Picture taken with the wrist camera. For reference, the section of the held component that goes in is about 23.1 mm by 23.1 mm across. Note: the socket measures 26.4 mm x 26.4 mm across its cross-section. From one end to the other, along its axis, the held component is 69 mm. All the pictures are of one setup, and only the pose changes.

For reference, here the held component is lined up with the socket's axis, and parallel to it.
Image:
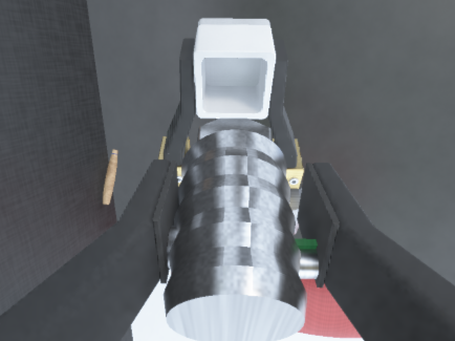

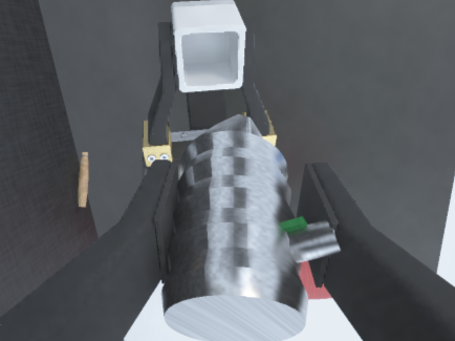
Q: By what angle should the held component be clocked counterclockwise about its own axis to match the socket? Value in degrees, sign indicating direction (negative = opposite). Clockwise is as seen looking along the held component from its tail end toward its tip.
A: -31

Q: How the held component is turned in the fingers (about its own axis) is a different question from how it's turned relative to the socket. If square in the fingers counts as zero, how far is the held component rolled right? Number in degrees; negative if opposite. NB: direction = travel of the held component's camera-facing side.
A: -31
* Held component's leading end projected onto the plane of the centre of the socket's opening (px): (215, 58)

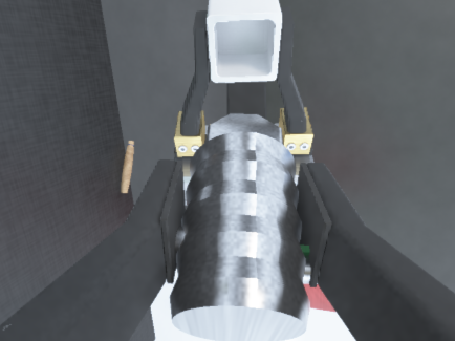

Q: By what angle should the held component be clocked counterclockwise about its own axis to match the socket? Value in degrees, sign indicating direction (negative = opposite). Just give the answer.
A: 3

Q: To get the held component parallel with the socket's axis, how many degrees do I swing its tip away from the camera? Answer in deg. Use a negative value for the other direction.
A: 4

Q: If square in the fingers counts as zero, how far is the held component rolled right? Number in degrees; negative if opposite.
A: 0
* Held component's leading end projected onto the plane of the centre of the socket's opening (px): (240, 56)

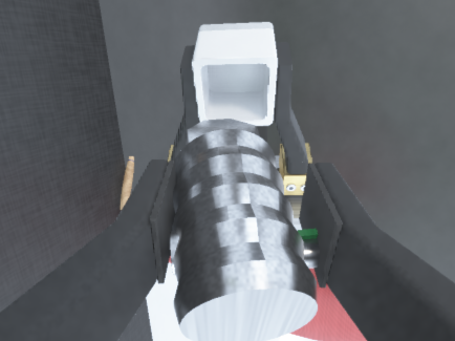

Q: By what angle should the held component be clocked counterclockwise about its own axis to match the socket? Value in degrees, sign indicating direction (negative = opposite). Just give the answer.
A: 4

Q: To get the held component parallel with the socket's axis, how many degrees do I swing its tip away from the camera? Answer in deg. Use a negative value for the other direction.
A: -1

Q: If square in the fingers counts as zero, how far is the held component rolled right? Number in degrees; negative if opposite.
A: 0
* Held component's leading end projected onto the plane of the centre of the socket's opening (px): (220, 97)

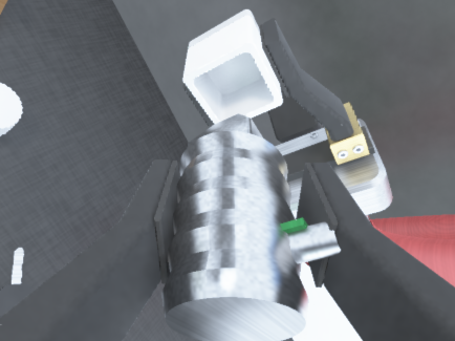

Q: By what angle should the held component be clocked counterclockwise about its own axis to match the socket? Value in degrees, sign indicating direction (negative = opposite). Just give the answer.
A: 0

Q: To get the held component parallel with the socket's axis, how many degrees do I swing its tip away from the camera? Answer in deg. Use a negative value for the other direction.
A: 0

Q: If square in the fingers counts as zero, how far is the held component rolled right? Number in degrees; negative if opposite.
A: -30
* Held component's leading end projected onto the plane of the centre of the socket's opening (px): (232, 89)

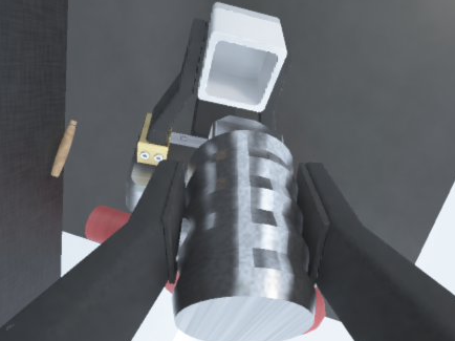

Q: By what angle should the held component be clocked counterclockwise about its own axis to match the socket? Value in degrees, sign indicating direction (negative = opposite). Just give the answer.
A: 0

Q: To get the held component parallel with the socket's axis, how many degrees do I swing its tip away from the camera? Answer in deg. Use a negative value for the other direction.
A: 0

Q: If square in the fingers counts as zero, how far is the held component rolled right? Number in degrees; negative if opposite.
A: 13
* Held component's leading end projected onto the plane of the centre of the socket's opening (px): (237, 77)

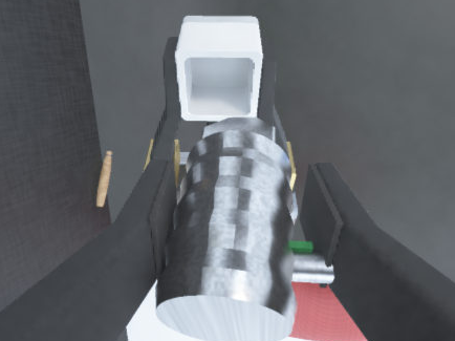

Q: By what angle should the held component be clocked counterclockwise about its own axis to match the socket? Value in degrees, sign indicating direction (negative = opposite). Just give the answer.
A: -6

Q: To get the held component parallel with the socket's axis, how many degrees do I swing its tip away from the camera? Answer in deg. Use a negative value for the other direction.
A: 1

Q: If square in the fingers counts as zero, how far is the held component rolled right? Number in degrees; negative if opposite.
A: -6
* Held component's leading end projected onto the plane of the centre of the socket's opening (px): (241, 96)

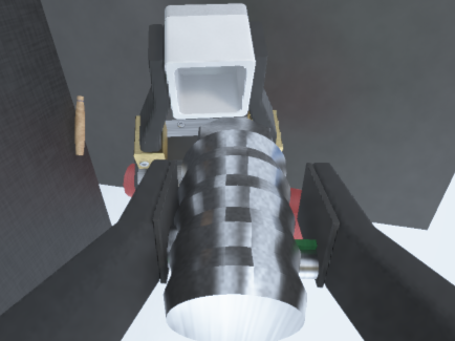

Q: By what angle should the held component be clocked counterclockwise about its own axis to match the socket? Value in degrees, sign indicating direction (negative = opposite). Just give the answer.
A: 0

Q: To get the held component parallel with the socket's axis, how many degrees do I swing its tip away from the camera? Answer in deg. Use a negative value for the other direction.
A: -16

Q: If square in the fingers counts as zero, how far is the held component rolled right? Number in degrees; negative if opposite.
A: 1
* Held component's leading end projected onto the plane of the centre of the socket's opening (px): (229, 90)
